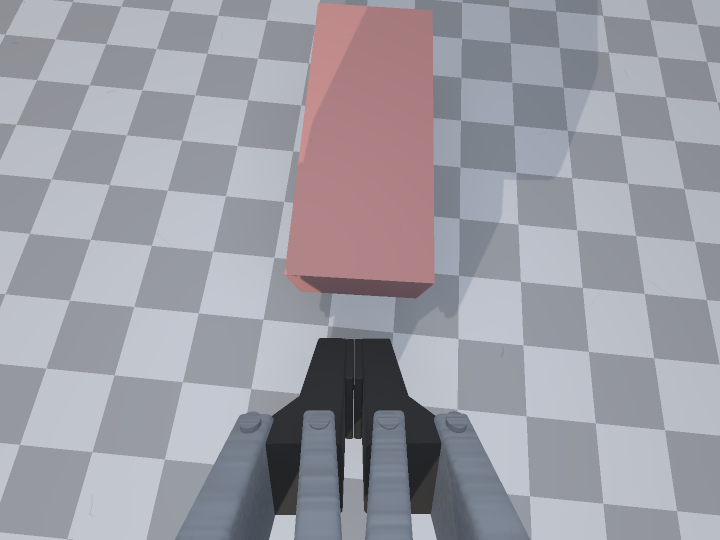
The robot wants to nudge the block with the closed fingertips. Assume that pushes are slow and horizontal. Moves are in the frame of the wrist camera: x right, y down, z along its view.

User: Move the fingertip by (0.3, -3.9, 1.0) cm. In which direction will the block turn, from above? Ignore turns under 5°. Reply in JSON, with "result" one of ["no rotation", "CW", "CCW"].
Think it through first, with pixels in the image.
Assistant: The push goes from (354, 366) to (361, 256).
In the image, it goes mostly up.
The center of mass is at (366, 149). Projected to the push's height, it's at (366, 158).
The push's line passes through the center of mass.
Pushing up, through the center of mass, slides it with almost no turn.
Answer: {"result": "no rotation"}

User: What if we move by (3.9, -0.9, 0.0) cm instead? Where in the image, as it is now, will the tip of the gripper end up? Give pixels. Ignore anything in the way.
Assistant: (466, 341)

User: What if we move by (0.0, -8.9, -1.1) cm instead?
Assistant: (353, 93)
